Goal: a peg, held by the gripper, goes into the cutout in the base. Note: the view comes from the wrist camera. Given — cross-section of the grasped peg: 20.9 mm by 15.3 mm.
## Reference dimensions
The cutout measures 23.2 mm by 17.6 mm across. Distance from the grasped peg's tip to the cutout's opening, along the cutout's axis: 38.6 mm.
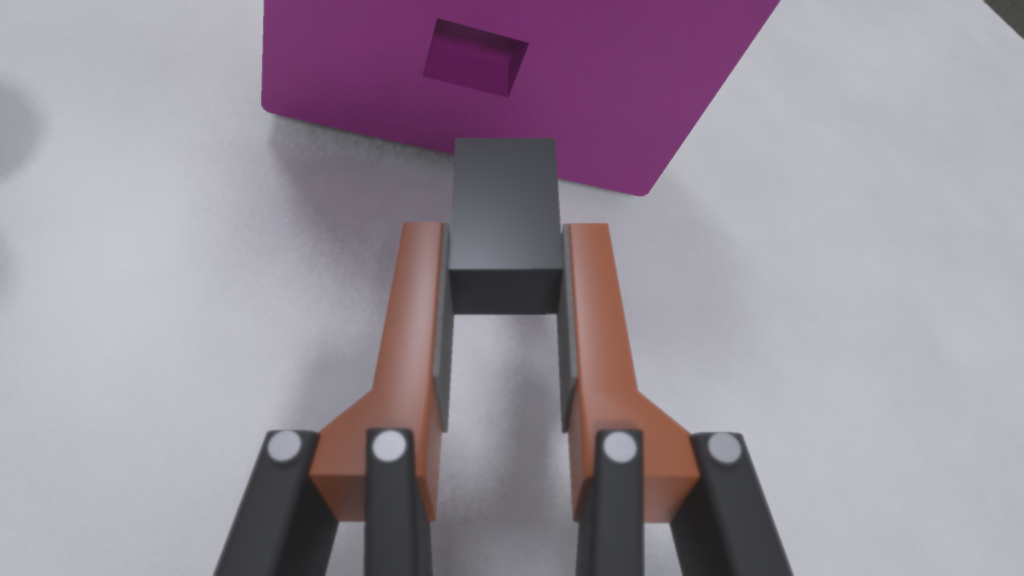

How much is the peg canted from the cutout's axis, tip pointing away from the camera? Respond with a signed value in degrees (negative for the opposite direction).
0
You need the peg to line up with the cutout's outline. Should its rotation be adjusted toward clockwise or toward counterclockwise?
It should be adjusted toward clockwise.
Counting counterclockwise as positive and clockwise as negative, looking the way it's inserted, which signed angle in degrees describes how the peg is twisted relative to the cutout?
17°
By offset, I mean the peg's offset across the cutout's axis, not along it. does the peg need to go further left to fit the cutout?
yes
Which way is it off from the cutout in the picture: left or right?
Right
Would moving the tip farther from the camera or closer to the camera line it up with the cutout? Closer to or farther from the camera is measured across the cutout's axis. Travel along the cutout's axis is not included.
farther
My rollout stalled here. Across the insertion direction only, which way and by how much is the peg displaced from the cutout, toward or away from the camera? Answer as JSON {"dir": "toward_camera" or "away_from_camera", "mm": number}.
{"dir": "toward_camera", "mm": 2}
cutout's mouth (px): (474, 60)
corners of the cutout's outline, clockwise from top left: (437, 17), (529, 42), (508, 97), (422, 76)
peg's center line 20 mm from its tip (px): (505, 235)
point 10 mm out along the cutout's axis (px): (473, 85)
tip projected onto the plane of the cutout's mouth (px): (505, 54)
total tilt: 1 degree
